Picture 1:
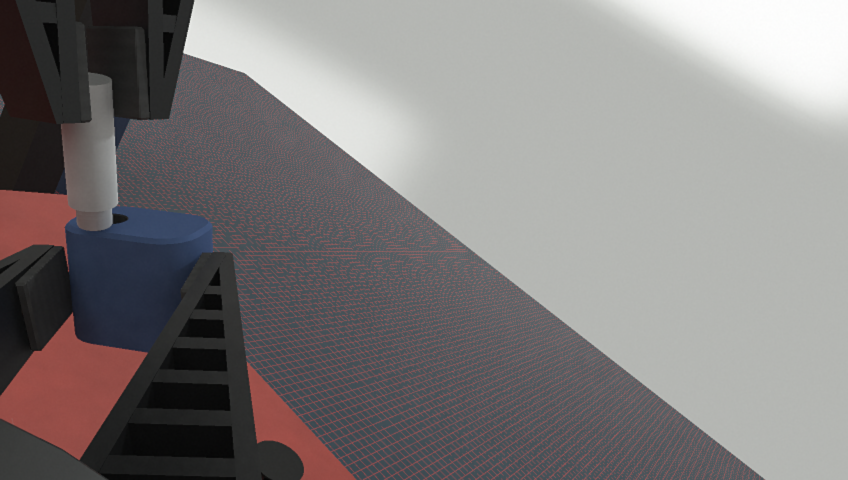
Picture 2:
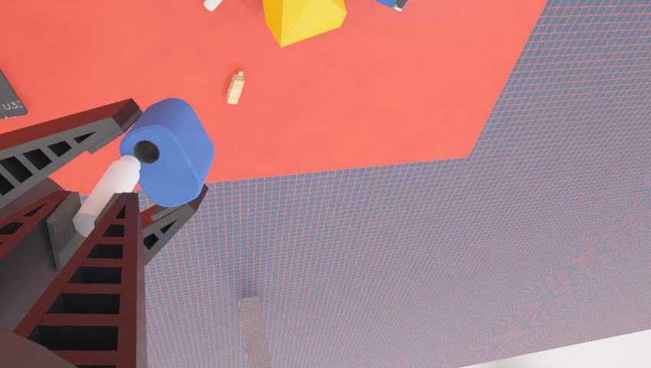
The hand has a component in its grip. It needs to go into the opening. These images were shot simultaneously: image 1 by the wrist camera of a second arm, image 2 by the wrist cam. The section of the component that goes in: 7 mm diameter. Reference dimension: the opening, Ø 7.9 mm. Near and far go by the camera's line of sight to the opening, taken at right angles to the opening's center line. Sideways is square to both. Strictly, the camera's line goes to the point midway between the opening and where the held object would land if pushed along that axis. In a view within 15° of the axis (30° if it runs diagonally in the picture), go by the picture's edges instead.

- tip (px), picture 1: (95, 224)
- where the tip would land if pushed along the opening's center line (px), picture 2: (131, 162)
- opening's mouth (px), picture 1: (107, 218)
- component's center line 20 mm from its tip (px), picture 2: (106, 201)
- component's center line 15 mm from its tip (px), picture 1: (90, 158)
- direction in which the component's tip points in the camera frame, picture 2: [0.08, -0.61, 0.79]
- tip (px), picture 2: (130, 163)
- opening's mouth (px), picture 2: (146, 152)
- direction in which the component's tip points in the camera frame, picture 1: [-0.15, 0.88, 0.45]
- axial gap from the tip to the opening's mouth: 0.9 mm
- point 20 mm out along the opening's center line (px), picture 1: (101, 129)
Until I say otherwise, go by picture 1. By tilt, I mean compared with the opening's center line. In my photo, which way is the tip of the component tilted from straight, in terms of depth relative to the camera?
Away from the camera
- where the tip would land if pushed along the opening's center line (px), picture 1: (95, 227)
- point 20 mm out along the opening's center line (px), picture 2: (127, 181)
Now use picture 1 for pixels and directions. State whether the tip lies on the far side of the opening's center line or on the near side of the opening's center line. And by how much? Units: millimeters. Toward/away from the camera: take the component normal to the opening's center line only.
6.2 mm to the near side
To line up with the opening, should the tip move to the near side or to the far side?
far side
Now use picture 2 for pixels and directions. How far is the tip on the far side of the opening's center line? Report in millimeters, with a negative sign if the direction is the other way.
6.4
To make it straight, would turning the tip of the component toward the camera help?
No
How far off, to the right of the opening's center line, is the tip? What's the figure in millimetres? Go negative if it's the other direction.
-2.2
